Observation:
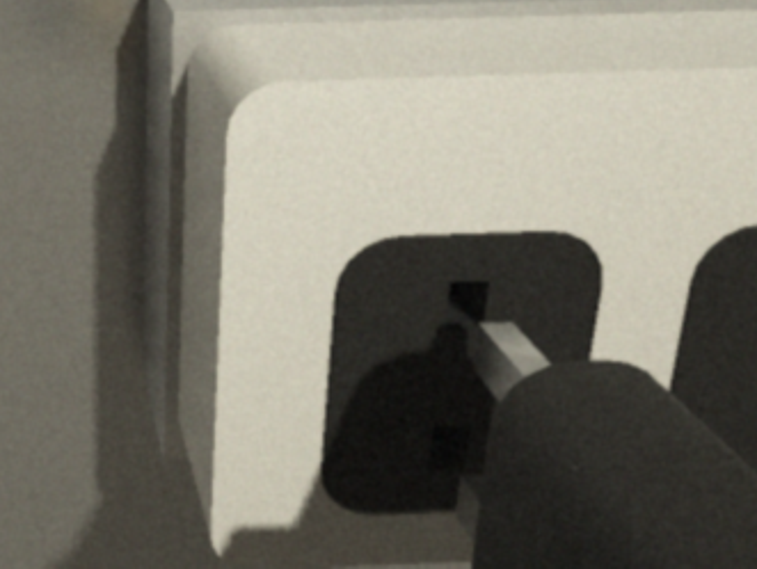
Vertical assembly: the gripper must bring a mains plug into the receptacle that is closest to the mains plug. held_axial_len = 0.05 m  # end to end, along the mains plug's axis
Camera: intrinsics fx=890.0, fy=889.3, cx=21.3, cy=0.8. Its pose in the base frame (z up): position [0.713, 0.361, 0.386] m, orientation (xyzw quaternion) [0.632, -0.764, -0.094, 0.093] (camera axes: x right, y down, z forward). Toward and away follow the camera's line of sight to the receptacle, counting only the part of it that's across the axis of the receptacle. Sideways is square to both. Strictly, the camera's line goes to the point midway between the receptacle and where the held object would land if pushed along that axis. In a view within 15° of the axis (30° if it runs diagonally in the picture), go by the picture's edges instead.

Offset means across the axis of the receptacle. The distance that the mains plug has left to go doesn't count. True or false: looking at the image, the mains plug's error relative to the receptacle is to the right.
False
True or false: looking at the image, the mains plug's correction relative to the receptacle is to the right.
True
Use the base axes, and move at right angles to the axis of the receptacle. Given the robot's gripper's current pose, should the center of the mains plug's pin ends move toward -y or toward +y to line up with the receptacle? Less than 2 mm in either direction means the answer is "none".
none
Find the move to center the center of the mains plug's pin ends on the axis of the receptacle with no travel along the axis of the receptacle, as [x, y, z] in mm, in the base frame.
[1.0, -0.2, 0.0]
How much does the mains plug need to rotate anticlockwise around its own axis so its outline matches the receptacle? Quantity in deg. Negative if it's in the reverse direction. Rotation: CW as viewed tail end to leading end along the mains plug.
0
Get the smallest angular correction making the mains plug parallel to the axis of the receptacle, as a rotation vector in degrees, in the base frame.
[0, 0, 0]
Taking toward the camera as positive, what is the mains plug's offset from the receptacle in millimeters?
-0.8 mm
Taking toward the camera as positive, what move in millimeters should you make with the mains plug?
0.8 mm
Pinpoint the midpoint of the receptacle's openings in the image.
(457, 379)
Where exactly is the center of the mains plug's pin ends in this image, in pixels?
(480, 419)
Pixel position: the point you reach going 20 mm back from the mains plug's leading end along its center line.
(581, 556)
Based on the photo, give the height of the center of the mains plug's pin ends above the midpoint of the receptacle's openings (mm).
6.1 mm
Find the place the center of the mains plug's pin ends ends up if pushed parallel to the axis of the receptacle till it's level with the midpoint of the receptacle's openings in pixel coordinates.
(456, 386)
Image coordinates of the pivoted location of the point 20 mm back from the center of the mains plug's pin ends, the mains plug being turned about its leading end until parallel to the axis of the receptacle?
(581, 557)
